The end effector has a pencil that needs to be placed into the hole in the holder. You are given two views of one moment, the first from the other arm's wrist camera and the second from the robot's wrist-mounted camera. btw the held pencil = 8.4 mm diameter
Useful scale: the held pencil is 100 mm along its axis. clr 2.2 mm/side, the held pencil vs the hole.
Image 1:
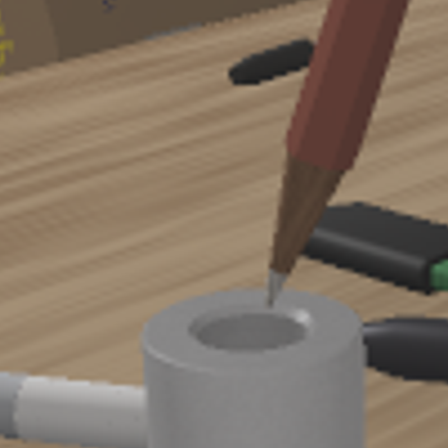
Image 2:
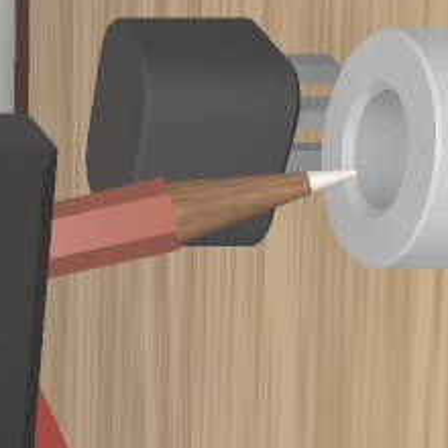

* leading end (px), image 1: [266, 306]
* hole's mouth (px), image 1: [252, 326]
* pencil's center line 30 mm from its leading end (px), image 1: [347, 68]
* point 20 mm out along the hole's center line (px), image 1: [244, 161]
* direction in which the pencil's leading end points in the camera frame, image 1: [-0.29, 0.94, 0.19]
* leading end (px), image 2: [355, 172]
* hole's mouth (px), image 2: [373, 150]
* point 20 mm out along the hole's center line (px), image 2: [186, 150]
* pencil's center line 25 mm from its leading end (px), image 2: [119, 225]
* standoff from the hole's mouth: 2 mm
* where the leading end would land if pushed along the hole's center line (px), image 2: [371, 172]
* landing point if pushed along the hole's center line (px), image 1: [267, 321]

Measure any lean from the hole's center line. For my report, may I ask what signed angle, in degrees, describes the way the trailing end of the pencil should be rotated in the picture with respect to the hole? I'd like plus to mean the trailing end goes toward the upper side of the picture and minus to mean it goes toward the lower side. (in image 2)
+14°

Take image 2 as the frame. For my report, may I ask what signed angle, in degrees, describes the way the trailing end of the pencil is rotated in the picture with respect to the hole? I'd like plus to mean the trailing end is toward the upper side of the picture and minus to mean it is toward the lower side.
-14°

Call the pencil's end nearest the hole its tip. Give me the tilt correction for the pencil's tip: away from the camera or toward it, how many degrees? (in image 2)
Away from the camera, 14°

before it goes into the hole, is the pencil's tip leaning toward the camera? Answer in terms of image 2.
yes

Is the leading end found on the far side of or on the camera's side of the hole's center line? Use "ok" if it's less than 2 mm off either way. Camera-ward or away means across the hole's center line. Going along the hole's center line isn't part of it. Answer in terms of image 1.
ok

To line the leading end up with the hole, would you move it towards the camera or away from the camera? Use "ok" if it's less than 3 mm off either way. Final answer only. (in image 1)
ok

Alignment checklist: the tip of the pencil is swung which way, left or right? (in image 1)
left
